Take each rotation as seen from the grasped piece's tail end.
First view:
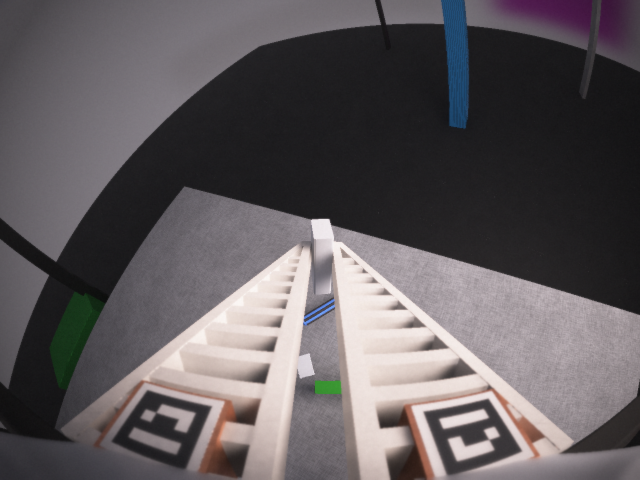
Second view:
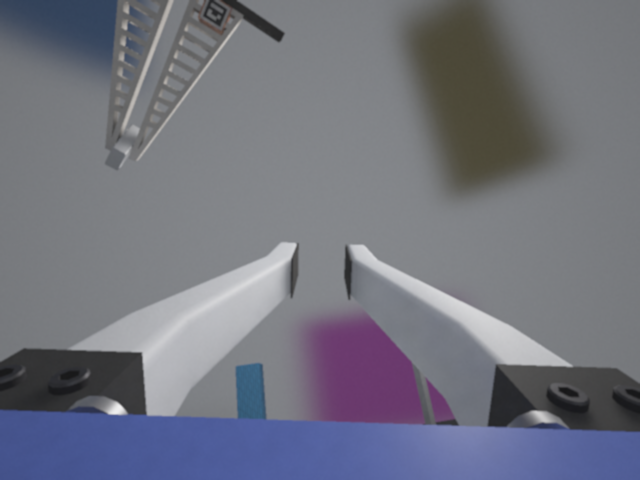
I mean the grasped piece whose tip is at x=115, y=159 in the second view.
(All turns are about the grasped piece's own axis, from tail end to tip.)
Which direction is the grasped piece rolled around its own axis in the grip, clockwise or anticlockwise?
Anticlockwise
